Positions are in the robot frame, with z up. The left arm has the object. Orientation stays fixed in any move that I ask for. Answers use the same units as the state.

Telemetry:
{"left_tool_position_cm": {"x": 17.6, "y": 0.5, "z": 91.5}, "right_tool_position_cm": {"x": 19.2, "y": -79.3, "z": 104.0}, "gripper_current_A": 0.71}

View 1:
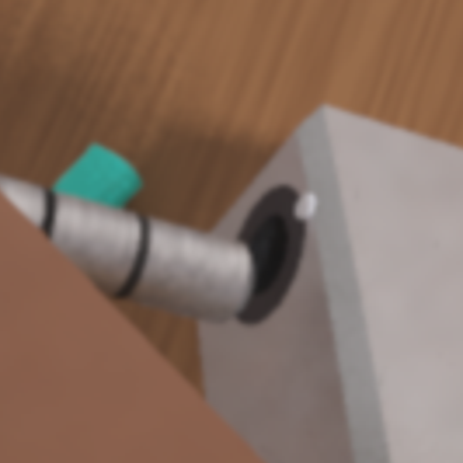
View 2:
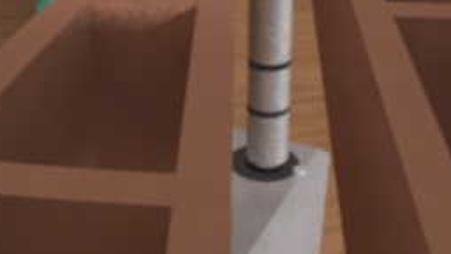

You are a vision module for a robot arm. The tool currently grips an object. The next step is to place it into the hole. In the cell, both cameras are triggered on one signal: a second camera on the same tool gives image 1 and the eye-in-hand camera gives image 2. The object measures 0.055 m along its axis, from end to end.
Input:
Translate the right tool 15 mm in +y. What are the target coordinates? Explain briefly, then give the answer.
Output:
Now at {"x": 19.2, "y": -79.3, "z": 104.0}
Move by {"x": 0.0, "y": 1.5, "z": 0.0}
x: 19.2 + 0.0 = 19.2
y: -79.3 + 1.5 = -77.8
z: 104.0 + 0.0 = 104.0
=> {"x": 19.2, "y": -77.8, "z": 104.0}
